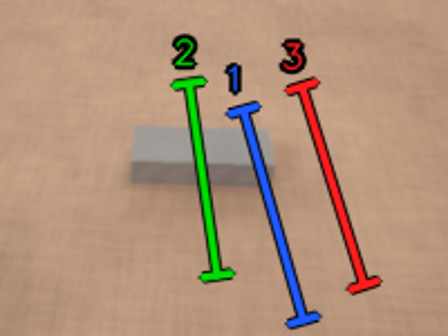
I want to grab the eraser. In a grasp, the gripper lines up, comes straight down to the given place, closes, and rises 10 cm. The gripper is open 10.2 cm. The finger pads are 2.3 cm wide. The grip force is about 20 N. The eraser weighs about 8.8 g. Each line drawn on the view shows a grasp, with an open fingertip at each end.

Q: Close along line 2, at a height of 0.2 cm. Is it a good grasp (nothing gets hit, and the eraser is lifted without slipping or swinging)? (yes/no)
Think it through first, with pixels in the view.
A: Open fingertips: (189, 83) and (217, 275)
Way in: clear.
The fingers overlap it by 0.9 cm from their tips.
Width at the pads: 2.0 cm
Once gripped, the pads press on it head-on.
Weight: about 8.8 g
Center of mass: (200, 155), 0.0 cm horizontally from the middle of where it's gripped
The pads can hold that.
Answer: yes
